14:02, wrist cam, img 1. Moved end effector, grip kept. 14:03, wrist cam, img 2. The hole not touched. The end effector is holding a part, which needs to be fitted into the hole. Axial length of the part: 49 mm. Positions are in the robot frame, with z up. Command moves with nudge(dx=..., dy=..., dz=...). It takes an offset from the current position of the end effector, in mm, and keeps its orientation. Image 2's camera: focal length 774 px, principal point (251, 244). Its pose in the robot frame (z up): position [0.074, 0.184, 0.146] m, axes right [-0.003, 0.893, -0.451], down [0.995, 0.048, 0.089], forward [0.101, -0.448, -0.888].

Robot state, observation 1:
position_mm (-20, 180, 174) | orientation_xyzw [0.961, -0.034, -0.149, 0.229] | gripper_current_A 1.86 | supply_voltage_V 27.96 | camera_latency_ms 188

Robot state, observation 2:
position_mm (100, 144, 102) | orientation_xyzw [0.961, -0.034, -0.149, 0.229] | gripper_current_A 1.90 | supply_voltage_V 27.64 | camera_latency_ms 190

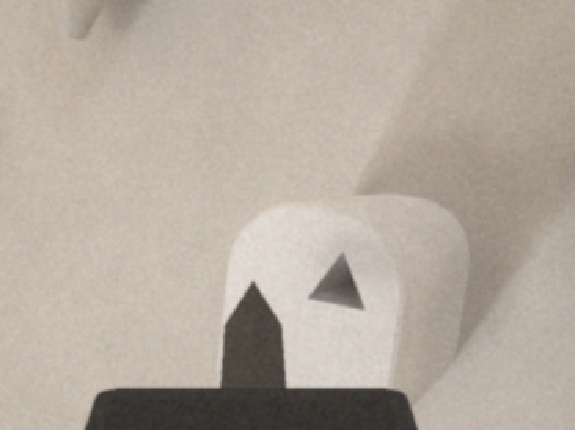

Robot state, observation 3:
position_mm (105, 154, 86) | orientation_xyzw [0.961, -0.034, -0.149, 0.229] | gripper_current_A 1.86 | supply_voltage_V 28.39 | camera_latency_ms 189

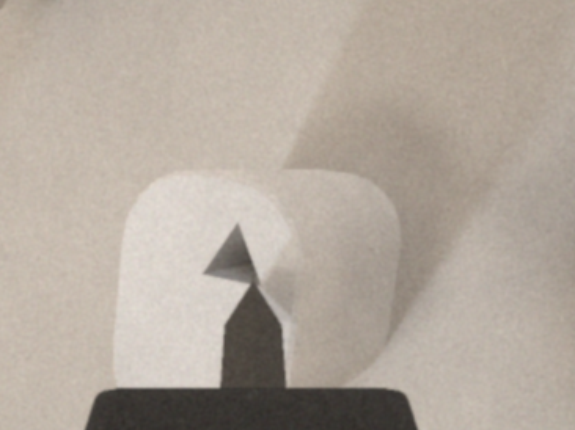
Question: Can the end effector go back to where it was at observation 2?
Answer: nudge(dx=-5, dy=-10, dz=16)
